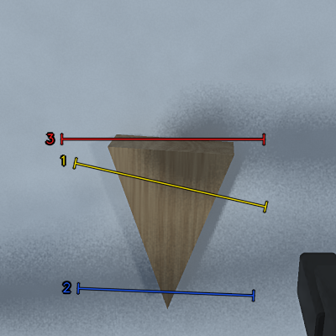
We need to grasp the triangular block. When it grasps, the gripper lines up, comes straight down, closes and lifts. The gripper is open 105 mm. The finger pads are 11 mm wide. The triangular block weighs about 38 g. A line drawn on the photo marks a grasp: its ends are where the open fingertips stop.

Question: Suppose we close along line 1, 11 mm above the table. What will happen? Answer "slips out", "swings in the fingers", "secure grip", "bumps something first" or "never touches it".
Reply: secure grip
